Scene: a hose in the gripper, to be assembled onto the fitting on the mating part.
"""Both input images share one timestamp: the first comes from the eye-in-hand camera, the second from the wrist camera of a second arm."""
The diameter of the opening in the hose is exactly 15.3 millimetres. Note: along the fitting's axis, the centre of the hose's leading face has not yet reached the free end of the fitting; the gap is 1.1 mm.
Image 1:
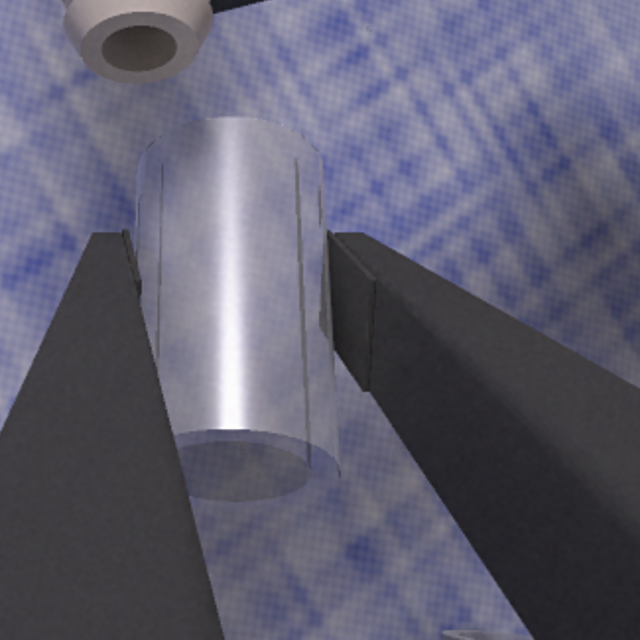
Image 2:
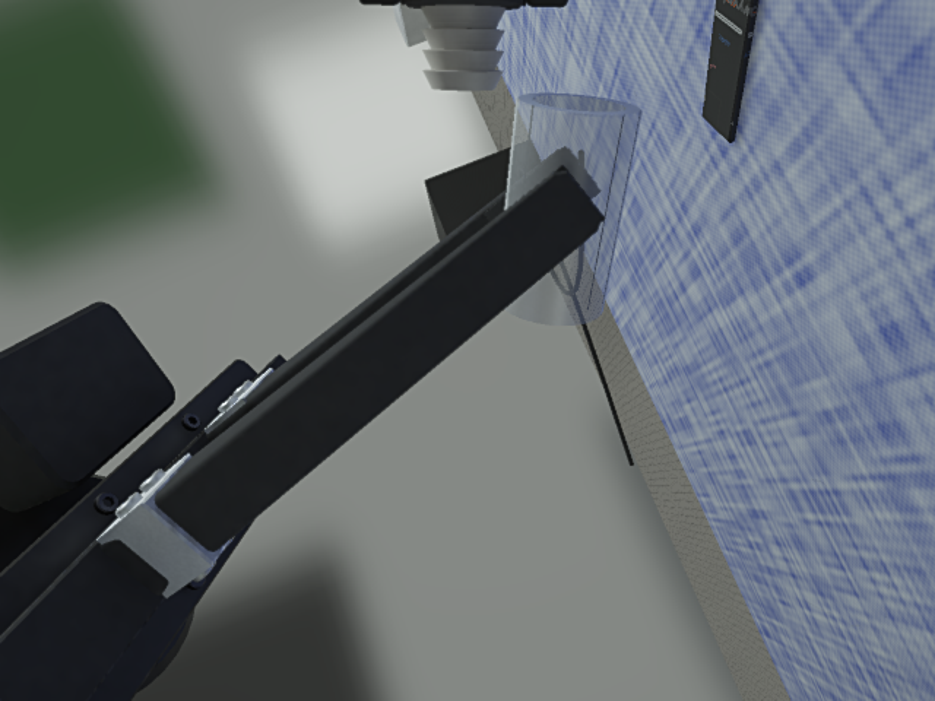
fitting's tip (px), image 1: (139, 49)
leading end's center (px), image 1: (229, 172)
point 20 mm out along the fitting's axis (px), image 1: (146, 226)
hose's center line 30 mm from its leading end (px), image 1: (231, 415)
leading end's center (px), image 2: (578, 103)
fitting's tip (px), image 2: (463, 89)
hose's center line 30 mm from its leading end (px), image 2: (553, 271)
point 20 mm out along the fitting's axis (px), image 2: (462, 197)
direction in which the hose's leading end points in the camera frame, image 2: [0.07, -0.86, -0.50]
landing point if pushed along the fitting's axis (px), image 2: (579, 95)
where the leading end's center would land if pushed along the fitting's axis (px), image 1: (228, 163)
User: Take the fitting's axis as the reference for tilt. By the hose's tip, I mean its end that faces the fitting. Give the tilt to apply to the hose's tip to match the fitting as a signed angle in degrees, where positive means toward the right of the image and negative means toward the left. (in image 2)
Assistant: -4°
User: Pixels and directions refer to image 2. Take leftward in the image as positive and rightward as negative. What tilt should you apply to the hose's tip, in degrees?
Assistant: 4°
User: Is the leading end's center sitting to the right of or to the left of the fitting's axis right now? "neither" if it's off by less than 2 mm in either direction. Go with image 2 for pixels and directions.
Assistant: right
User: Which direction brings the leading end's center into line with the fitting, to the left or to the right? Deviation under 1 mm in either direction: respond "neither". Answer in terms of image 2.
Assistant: left
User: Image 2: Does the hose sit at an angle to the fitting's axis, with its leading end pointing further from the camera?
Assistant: no
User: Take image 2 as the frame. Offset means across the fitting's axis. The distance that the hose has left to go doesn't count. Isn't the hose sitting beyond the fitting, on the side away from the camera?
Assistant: No
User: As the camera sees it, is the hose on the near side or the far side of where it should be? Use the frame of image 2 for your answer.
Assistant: the near side
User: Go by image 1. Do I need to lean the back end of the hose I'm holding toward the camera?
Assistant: No.
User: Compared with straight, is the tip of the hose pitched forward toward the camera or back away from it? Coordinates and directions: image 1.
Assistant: The tip is pitched back away from the camera.
